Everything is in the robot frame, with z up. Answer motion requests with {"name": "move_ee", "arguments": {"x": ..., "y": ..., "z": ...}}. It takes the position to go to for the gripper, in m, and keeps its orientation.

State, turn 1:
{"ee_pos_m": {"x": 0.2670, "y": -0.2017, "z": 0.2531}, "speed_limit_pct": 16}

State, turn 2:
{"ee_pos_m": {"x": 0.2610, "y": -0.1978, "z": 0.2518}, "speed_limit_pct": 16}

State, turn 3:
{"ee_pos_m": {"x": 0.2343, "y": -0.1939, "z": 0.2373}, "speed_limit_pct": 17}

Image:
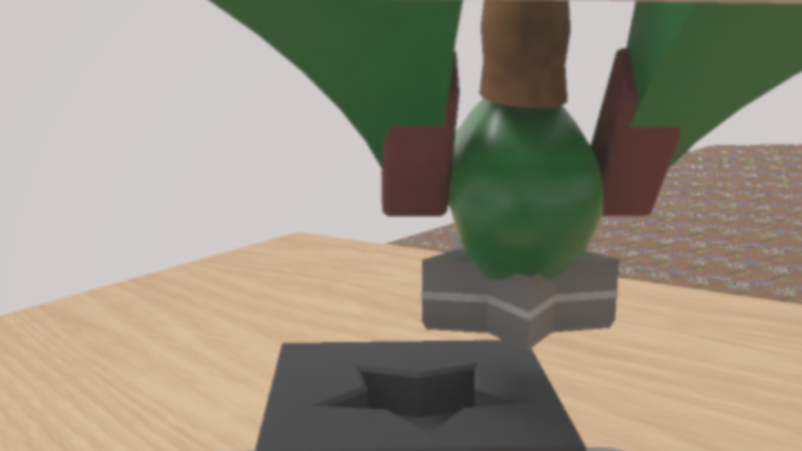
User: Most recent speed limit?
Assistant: 17%
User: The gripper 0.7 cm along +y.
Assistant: {"name": "move_ee", "arguments": {"x": 0.2343, "y": -0.1869, "z": 0.2373}}
